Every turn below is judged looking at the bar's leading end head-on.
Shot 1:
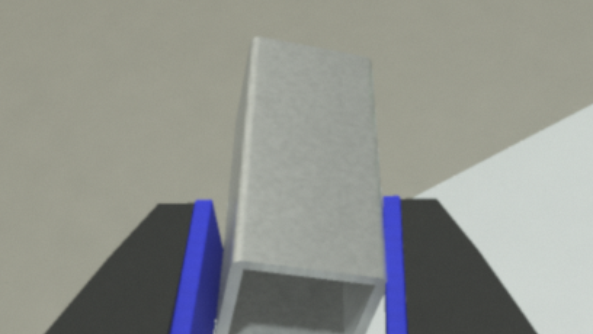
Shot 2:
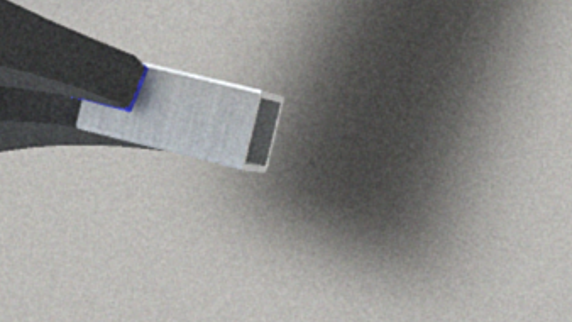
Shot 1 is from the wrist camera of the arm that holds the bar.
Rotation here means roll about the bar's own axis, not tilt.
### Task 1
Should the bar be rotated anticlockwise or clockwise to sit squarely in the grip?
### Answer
clockwise
